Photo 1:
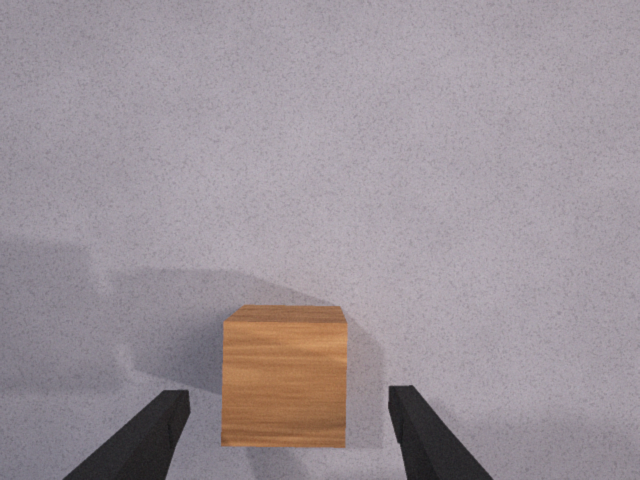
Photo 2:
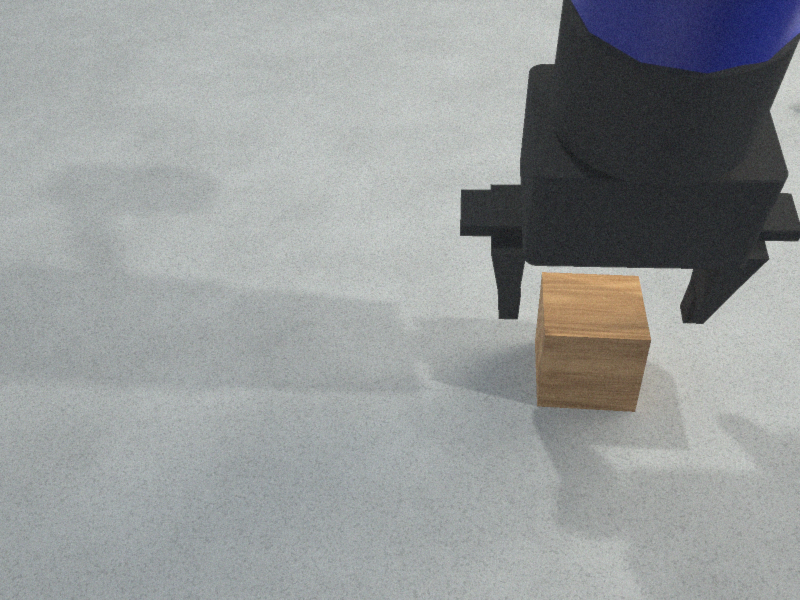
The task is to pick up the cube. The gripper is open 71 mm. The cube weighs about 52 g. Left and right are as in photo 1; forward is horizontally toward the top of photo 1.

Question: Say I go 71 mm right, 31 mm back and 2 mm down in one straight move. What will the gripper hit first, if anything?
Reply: The cube
